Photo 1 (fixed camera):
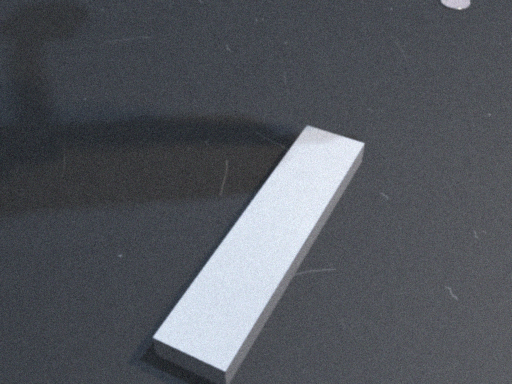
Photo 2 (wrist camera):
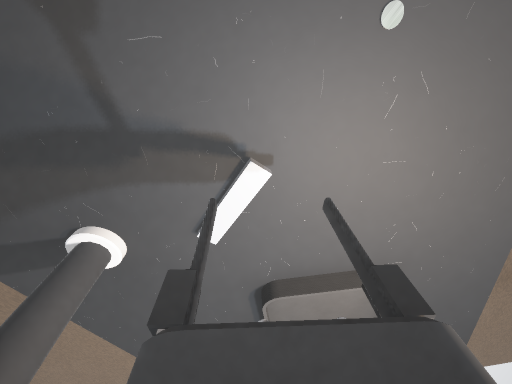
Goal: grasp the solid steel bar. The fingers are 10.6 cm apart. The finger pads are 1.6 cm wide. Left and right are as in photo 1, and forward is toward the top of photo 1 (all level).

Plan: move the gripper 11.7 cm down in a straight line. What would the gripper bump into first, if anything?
The table
